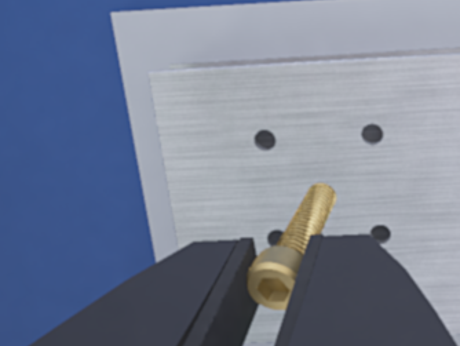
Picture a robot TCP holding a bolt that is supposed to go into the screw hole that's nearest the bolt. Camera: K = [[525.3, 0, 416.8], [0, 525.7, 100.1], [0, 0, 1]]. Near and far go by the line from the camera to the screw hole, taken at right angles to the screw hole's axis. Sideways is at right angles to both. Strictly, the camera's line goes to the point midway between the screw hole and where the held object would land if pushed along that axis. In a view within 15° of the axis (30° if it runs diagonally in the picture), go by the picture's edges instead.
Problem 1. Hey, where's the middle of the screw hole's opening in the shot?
(372, 134)
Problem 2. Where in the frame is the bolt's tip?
(322, 194)
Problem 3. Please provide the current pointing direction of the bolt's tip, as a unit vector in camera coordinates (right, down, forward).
[0.13, -0.40, 0.91]
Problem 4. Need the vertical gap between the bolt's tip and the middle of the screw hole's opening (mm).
62.3 mm
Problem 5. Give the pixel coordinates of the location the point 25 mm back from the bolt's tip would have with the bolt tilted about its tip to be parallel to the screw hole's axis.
(290, 260)
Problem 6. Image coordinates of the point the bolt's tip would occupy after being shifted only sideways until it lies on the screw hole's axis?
(341, 222)
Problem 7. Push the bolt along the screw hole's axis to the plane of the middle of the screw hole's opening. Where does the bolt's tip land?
(360, 116)
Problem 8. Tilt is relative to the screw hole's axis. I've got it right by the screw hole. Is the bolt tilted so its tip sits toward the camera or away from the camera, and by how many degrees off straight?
Tip toward the camera, 12.9°
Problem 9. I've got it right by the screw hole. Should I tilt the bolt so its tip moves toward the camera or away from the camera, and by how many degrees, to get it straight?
Tip away from the camera, 12.9°
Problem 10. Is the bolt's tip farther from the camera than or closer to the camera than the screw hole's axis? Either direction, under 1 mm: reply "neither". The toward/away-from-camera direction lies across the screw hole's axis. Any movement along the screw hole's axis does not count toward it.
Closer
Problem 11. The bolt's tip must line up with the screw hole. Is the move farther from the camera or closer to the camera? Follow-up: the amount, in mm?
Farther, 4.0 mm
